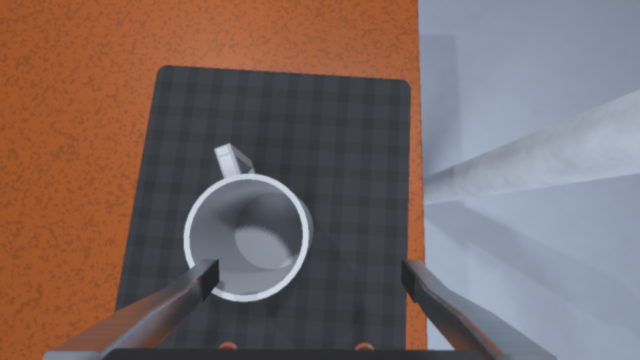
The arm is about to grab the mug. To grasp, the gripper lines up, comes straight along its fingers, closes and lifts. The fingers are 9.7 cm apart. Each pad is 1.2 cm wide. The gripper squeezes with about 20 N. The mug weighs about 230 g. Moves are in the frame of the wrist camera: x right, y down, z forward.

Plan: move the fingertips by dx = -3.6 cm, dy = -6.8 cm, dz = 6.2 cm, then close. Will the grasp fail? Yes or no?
No

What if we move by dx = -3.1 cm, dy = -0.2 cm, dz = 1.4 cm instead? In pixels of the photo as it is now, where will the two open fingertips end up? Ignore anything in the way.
(175, 258) and (340, 258)

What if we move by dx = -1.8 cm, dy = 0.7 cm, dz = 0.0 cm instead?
(186, 282) and (368, 283)
